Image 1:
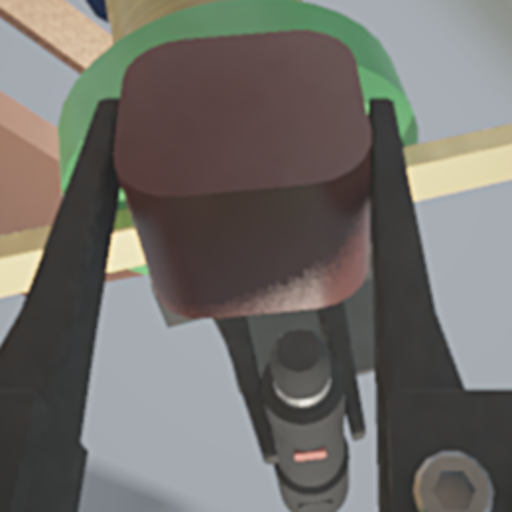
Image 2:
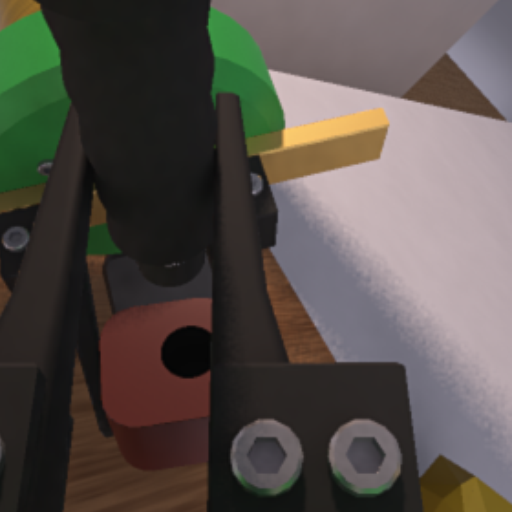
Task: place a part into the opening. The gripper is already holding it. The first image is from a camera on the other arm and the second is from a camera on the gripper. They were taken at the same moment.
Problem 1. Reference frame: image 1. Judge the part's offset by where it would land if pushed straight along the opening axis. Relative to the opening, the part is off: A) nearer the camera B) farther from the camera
B

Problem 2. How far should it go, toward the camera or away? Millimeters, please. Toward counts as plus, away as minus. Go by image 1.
+6 mm

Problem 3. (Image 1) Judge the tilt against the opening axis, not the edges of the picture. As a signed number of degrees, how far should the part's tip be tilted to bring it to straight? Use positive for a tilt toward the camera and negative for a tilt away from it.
-8°

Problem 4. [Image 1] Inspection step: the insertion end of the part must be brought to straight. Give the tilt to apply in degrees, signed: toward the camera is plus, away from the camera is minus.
-8°

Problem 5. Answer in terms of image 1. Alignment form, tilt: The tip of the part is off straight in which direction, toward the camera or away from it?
The tip is off straight by 8° toward the camera.
